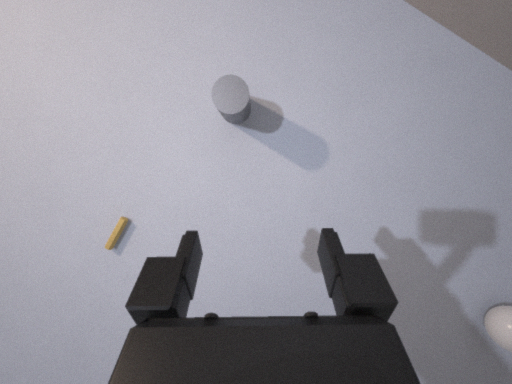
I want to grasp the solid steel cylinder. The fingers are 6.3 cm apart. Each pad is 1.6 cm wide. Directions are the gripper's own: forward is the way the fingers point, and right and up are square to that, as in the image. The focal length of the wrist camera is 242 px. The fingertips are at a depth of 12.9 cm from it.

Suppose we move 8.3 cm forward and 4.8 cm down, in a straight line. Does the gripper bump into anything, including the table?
No.
